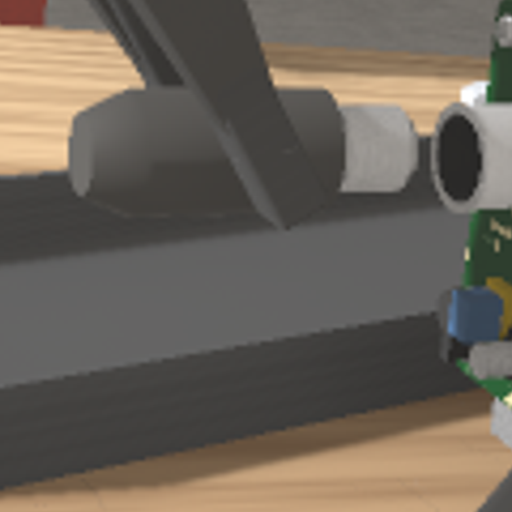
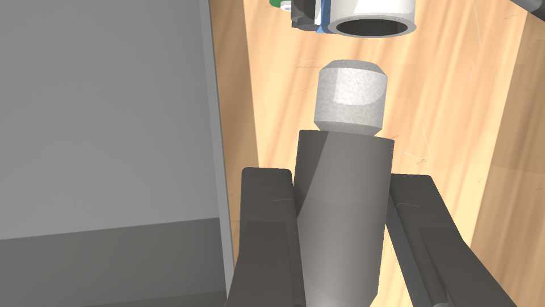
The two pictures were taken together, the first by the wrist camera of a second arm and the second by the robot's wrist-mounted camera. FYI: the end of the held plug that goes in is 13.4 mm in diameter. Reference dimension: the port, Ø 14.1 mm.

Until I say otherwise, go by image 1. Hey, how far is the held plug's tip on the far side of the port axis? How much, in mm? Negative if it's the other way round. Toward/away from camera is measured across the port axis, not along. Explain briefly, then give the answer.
Image 1: leading end at [405, 147], port at [458, 158]
Image 2: leading end at [354, 64], port at [371, 28]
Let g be the gap along the axis, d the offset away from image 1's camera, and s the offset downward in image 1
s ≈ -2.1 mm
In image 1 it looks 8.0 mm out along the axis: 0.86 g + 0.5 d = 8.0
In image 2 it looks -3.0 mm across the axis (right is positive): -1.0 d + 0.08 s = -3.0
Solving: g = 7.7 mm, d = 2.8 mm
Final answer: 2.8

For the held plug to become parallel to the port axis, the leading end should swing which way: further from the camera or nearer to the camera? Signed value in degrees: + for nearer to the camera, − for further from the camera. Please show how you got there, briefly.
Leading end at [405, 147]
50 mm back along its center line: [82, 154]
If it were straight, that would be at [90, 162]
The difference has a component of 7.9 px further from the camera
At about 2.49 px/mm, that's 7.9 / 2.49 = 3.2 mm
Its tail end leans asin(3.2 / 50) = 4° that way, so its leading end points nearer to the camera
Final answer: -4
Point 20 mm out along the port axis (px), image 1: [342, 164]
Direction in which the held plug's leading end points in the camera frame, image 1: [0.85, 0.00, 0.52]
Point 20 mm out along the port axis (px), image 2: [366, 128]
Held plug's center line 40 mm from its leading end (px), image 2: [331, 268]
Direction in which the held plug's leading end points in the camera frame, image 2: [0.11, -0.99, 0.01]
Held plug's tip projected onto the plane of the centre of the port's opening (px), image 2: [356, 25]
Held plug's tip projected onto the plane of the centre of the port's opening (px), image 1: [449, 145]

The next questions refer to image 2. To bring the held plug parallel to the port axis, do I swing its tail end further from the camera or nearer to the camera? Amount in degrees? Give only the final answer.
Further, 1°
